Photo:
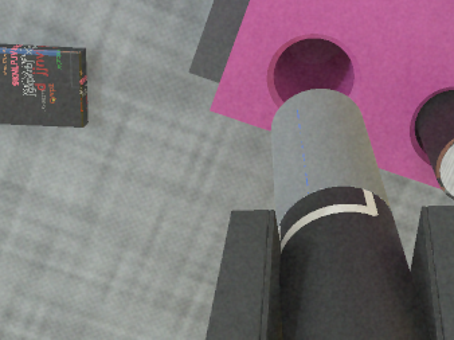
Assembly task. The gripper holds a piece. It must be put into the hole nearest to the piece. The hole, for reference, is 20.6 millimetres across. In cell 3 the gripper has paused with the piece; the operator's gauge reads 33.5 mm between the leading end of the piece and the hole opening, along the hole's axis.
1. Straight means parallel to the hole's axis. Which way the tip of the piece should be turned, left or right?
It should be turned to the right.
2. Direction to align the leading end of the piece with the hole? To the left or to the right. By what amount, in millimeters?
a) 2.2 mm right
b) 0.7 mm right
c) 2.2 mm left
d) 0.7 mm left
d
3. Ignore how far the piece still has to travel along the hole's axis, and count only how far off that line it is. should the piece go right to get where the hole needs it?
no
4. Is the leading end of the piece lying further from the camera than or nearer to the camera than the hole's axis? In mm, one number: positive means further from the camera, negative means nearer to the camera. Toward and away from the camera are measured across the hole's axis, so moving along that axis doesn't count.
-1.8
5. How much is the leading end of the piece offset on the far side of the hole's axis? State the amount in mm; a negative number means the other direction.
-1.8
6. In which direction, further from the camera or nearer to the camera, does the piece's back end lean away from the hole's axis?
further
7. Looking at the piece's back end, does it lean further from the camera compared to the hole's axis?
yes
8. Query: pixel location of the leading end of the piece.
(317, 127)
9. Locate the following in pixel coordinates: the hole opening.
(314, 79)
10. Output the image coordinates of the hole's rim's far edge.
(314, 117)
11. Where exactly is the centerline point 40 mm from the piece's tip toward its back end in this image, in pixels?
(347, 293)
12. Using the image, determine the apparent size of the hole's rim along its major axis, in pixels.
82 px
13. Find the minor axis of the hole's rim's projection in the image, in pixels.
77 px
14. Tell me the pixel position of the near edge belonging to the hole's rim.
(313, 39)
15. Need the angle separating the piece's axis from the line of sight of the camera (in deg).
35°
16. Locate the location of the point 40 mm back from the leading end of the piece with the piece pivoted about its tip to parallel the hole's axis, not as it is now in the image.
(318, 253)
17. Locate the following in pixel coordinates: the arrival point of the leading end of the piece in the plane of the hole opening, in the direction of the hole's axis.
(316, 72)
